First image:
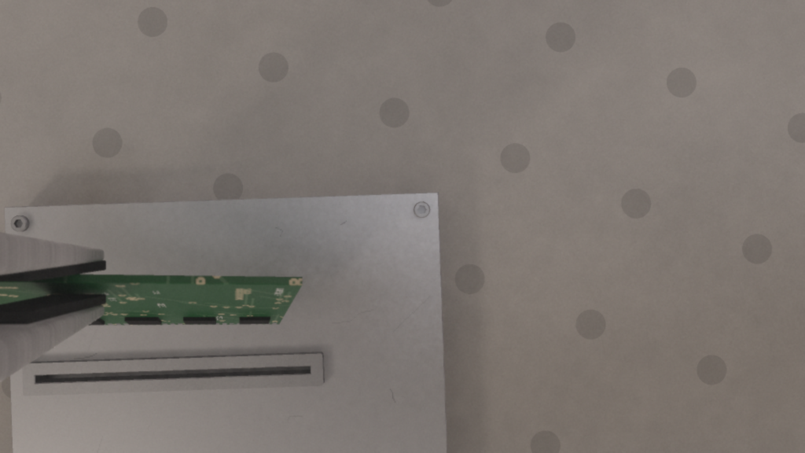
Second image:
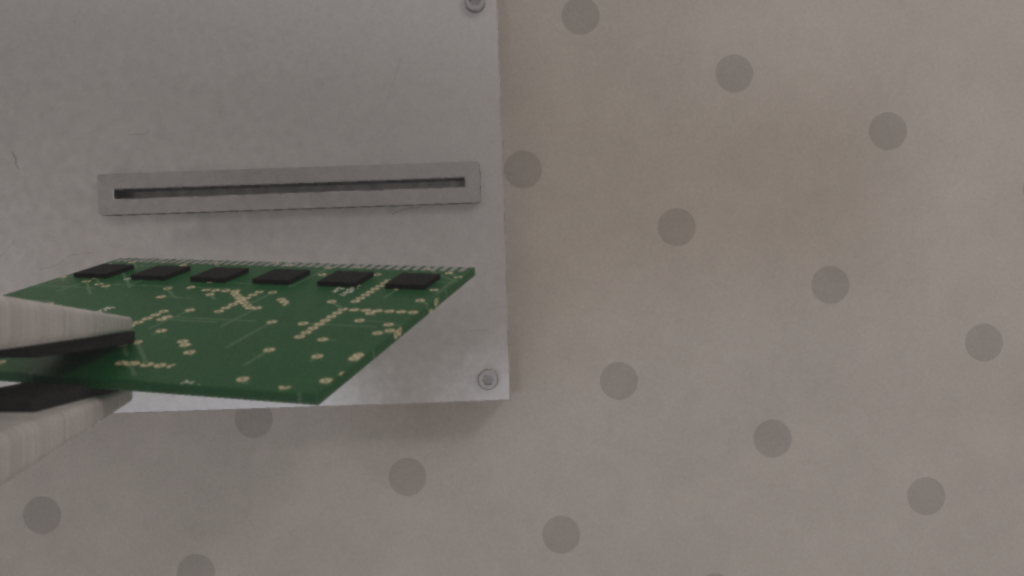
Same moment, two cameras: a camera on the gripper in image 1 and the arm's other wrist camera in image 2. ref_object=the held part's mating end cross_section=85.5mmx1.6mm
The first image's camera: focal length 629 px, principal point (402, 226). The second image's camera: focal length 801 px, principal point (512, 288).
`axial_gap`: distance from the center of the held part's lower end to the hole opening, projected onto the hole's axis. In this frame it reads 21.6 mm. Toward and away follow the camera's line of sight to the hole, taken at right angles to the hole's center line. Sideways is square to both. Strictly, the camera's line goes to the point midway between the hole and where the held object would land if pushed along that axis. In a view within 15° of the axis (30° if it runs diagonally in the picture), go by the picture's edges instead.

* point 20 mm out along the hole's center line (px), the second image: (263, 176)
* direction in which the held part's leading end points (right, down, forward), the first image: [-0.25, 0.26, 0.93]
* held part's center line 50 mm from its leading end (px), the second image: (130, 337)
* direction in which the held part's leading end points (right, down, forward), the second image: [0.25, -0.26, 0.93]
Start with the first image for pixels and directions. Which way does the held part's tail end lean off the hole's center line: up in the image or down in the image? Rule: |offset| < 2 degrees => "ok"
up
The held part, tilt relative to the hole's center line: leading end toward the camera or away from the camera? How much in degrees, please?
away, 20 degrees
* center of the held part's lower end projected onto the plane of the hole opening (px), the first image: (153, 311)
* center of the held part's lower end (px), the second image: (288, 265)
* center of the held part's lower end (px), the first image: (123, 322)
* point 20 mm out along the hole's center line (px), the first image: (146, 391)
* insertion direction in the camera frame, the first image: [0.00, 0.00, 1.00]
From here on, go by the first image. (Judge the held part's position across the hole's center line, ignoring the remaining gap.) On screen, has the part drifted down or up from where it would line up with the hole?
Up
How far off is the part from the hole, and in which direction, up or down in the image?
20.3 mm up
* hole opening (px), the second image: (288, 188)
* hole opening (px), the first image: (172, 374)
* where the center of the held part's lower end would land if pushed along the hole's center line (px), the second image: (313, 268)
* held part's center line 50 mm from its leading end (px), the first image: (82, 294)
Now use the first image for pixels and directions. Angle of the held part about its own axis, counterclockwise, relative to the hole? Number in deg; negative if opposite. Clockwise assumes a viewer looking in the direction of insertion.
-2
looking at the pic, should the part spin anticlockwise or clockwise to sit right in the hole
anticlockwise
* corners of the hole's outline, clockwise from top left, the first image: (39, 375), (305, 366), (306, 373), (39, 383)
